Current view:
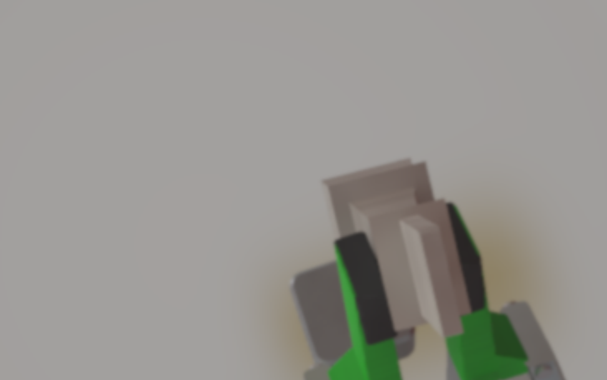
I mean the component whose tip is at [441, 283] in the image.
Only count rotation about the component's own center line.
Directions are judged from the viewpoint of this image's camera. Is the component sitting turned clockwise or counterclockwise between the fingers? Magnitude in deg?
4° clockwise
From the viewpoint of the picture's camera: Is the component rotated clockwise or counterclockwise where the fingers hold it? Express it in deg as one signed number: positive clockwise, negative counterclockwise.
+4
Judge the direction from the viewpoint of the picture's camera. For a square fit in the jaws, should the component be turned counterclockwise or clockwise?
Counterclockwise
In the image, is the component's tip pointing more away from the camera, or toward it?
Toward
